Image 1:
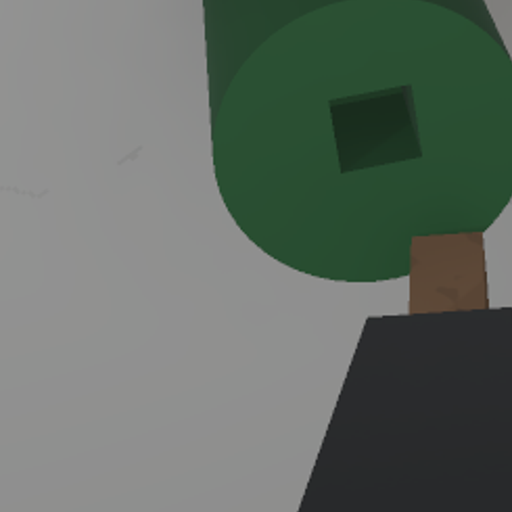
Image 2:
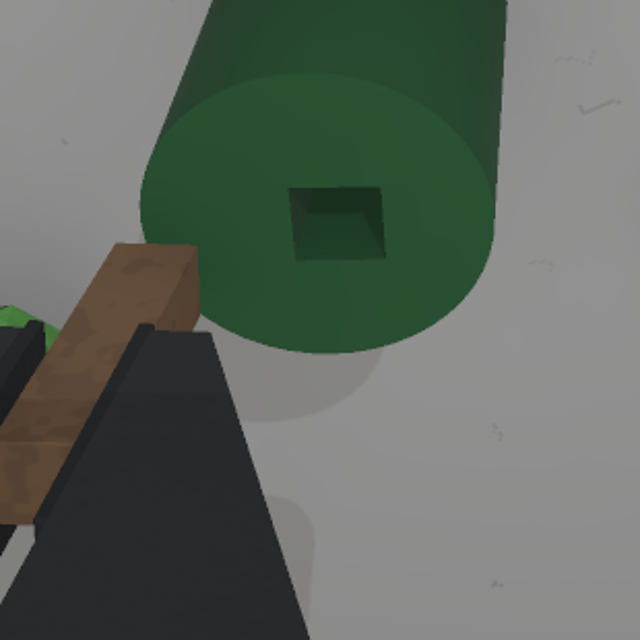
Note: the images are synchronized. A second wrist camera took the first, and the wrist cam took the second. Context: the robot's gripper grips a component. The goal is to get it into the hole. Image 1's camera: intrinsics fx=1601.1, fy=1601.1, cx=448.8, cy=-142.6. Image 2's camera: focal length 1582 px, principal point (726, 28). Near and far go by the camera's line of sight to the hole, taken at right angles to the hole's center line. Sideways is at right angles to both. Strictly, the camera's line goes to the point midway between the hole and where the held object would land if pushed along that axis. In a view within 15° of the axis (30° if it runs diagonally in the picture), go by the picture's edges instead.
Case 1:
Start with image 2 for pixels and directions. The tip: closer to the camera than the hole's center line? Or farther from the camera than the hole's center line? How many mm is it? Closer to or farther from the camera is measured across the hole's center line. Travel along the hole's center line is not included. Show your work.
Image 2: tip at (158, 278), hole at (337, 224)
Image 1: tip at (450, 263), hole at (375, 129)
Let g be the gap along the axis, d the offset away from image 2's camera, and s the offset to the right in image 2
s ≈ -13.8 mm
In image 2 it looks 7.4 mm out along the axis: 0.6 g + 0.79 d + 0.06 s = 7.4
In image 1 it looks 3.7 mm across the axis (right is positive): 0.93 d + 0.38 s = 3.7
Solving: g = 1.1 mm, d = 9.6 mm
So: farther, 9.6 mm
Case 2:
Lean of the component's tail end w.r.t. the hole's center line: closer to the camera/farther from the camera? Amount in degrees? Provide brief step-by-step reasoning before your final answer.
Tip at (158, 278)
30 mm back along its center line: (49, 479)
If it were straight, that would be at (70, 534)
The difference has a component of 46.3 px closer to the camera
At about 9.8 px/mm, that's 46.3 / 9.8 = 4.7 mm
Its tail end leans asin(4.7 / 30) = 9° that way, so its tip points farther from the camera
So: closer, 9°
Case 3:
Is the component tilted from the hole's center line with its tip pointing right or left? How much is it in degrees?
right, 4°
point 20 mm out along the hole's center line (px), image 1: (405, 240)
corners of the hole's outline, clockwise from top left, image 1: (328, 100), (411, 84), (422, 157), (341, 173)
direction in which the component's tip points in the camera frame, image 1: [0.00, -0.37, 0.93]
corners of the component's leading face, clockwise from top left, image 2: (116, 242), (197, 244), (200, 314), (120, 312)
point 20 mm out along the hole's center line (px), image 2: (307, 375)
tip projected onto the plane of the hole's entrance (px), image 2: (161, 272)
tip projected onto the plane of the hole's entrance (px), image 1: (448, 258)
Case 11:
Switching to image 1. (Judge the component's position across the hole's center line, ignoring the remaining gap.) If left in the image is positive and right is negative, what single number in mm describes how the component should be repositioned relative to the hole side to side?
+3.4 mm
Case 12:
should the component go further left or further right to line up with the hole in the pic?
further left
